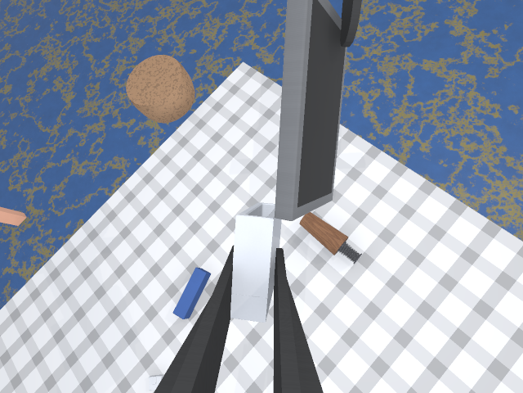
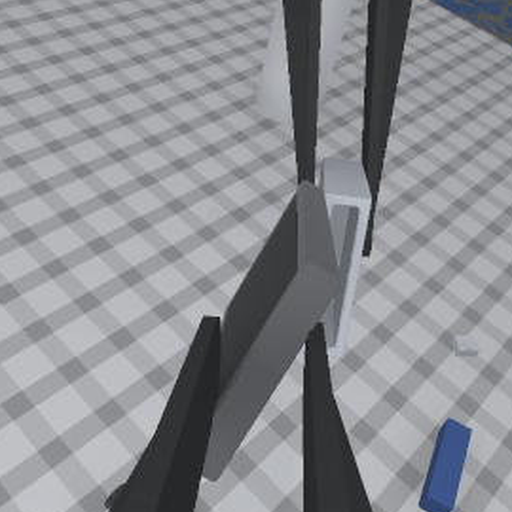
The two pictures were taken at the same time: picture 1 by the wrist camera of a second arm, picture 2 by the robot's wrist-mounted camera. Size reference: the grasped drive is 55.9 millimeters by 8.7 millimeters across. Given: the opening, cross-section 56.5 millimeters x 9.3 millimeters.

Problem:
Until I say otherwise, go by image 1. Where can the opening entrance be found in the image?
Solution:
(264,208)
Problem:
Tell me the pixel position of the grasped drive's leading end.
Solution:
(307,207)
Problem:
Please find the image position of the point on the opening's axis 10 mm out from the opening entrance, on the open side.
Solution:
(265,190)
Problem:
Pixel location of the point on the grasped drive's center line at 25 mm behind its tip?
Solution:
(311,157)
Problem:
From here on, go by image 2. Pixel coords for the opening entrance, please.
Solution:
(334,280)
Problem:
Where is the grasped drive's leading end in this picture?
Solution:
(273,252)
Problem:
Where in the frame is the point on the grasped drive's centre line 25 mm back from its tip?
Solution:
(271,276)
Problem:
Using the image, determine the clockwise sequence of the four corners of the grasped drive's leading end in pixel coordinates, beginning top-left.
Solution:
(303,178), (325,190), (245,322), (224,311)
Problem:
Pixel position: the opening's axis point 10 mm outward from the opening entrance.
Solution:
(334,293)
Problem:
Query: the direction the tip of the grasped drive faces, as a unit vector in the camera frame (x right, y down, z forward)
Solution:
[0.03, -0.21, 0.98]
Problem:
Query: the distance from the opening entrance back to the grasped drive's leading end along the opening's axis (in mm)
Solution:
3.4
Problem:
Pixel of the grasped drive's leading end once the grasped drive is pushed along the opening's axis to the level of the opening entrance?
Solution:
(274,248)
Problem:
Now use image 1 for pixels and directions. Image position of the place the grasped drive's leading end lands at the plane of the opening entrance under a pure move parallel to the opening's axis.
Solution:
(307,214)
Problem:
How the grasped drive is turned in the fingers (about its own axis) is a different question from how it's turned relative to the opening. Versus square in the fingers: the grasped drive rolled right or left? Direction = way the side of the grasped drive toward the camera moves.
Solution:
Left
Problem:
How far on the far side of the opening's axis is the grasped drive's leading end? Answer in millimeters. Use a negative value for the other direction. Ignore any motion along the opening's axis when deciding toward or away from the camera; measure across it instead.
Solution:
-10.0
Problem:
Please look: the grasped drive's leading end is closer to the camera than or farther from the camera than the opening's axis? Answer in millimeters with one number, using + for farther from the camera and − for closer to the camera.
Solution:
-10.0
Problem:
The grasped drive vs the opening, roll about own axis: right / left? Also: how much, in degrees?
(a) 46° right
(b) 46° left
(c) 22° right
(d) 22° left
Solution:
d
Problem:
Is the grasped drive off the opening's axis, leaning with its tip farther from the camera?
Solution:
Yes
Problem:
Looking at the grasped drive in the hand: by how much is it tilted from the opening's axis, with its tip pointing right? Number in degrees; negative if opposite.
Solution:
1
